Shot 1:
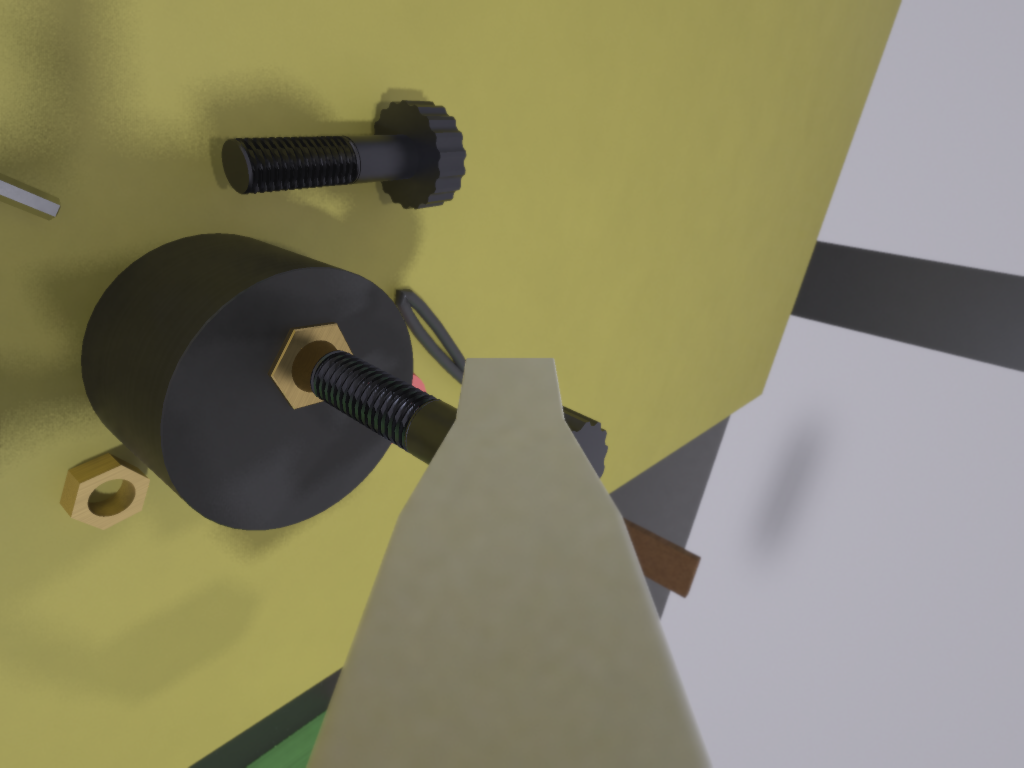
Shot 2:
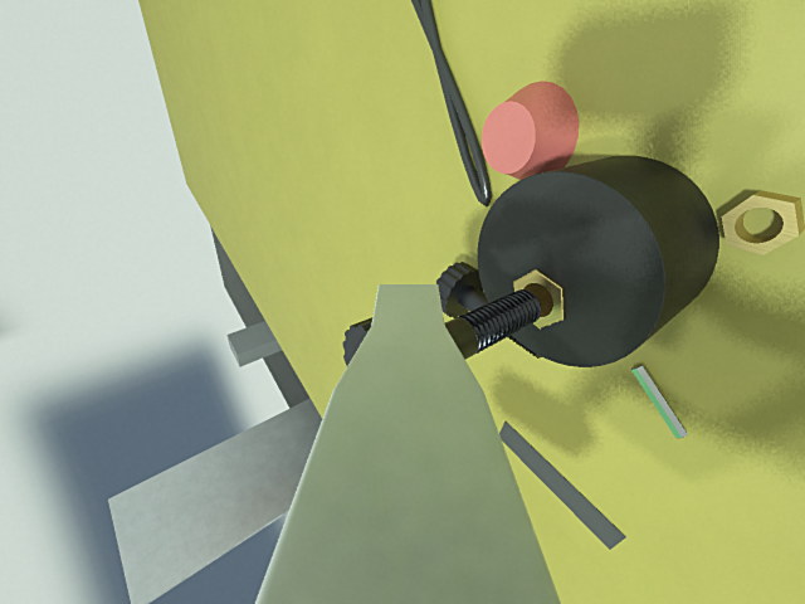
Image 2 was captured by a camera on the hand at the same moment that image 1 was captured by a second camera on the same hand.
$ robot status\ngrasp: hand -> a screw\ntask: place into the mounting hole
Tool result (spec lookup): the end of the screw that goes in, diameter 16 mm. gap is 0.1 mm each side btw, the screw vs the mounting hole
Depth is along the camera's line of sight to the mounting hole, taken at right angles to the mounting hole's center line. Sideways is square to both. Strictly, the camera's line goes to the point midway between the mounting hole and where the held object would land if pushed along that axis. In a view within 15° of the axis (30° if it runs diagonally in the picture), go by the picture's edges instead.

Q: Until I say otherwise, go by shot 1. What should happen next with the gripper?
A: It's lined up and straight, so slide it straight in.
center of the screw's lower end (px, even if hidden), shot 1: (332, 374)
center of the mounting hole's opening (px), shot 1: (316, 366)
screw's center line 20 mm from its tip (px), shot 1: (378, 400)
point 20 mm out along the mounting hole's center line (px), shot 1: (359, 388)
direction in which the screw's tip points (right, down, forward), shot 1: [-0.79, -0.35, 0.50]
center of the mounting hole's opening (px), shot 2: (536, 300)
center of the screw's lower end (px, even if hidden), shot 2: (526, 306)
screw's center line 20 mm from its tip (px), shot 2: (496, 320)
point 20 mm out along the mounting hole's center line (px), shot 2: (508, 315)
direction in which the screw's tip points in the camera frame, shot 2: [0.79, -0.29, 0.54]
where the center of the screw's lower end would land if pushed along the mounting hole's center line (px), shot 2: (536, 300)
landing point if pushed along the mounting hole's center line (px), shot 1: (316, 366)
